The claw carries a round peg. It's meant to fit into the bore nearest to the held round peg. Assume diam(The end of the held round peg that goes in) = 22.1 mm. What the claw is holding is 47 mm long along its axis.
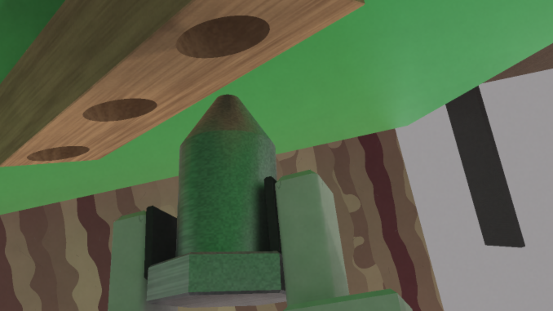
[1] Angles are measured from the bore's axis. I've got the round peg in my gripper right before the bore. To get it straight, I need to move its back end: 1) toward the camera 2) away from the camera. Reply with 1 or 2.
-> 2
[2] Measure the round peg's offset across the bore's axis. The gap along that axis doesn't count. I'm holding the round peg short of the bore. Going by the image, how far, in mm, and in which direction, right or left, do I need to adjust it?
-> 2.4 mm, right
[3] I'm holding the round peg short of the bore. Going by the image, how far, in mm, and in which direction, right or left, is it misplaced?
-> 2.4 mm, left
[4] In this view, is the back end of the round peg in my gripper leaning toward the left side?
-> Yes
